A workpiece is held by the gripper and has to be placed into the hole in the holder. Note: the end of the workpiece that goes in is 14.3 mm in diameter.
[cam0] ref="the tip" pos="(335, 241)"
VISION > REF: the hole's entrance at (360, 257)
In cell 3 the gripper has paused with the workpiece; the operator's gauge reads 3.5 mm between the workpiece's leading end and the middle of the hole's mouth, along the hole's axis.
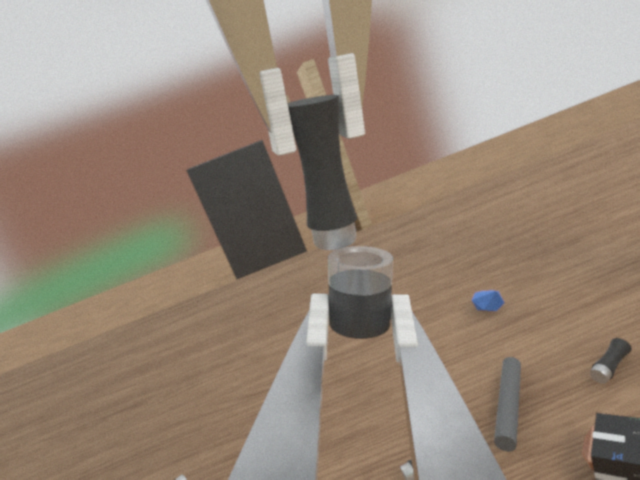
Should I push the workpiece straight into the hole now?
No. Swing the workpiece's rear end 9 deg right and 5 deg farther from the camera, pivoting on its tip. Move the workpiece 8 mm right and 6 mm closer to the camera. Then slide it straight in.
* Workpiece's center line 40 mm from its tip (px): (314, 120)
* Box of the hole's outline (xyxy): [338, 249, 382, 265]
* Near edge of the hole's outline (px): (360, 265)
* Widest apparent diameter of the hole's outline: 45 px
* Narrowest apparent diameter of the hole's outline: 16 px
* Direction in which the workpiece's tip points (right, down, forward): [0.17, 0.90, 0.39]
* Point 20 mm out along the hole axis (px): (361, 196)
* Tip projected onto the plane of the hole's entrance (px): (335, 250)
